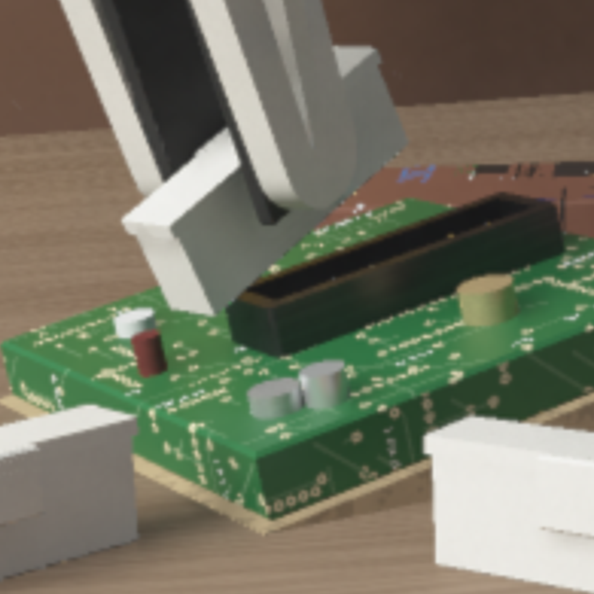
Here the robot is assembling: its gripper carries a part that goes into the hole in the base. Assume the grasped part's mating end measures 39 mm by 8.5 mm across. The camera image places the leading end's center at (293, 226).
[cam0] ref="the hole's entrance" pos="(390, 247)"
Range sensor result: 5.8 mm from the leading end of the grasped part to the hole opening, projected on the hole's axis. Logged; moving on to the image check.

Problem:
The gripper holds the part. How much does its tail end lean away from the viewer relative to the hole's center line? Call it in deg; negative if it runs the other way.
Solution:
-12
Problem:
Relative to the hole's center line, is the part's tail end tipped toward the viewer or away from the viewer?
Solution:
Toward
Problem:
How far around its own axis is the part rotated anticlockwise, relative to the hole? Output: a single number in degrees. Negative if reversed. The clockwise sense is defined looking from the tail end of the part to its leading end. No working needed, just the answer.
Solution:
13
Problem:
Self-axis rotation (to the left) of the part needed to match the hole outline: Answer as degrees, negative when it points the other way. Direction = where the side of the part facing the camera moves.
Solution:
13
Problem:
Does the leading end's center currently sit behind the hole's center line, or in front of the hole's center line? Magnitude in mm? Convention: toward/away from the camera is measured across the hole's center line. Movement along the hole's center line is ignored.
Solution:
In front, 1.0 mm
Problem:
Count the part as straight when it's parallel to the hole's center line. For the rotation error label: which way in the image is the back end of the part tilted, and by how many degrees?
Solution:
Left, 10°
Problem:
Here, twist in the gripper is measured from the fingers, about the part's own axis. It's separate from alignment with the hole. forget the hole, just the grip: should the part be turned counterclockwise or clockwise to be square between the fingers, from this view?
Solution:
counterclockwise
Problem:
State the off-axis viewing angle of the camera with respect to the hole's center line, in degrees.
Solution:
74°
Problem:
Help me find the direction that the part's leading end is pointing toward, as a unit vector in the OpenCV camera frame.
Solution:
[0.39, 0.79, 0.46]
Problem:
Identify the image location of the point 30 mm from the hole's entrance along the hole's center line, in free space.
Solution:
(344, 23)
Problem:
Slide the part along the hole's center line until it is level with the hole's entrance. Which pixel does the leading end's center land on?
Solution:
(301, 268)
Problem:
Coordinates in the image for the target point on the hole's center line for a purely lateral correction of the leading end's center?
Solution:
(381, 205)
